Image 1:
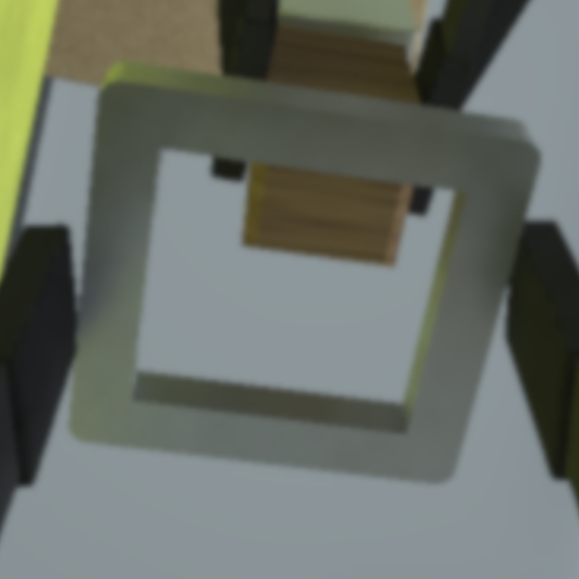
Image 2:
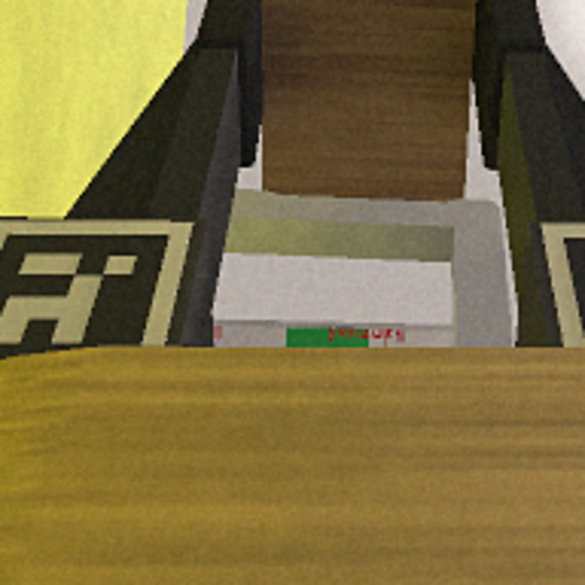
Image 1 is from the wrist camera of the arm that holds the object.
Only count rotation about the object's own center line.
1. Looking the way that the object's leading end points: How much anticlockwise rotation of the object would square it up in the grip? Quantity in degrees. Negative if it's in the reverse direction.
+9.1
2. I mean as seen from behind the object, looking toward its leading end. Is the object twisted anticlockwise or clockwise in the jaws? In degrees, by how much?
9.1° clockwise
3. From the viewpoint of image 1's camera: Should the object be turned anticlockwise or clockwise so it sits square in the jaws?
anticlockwise
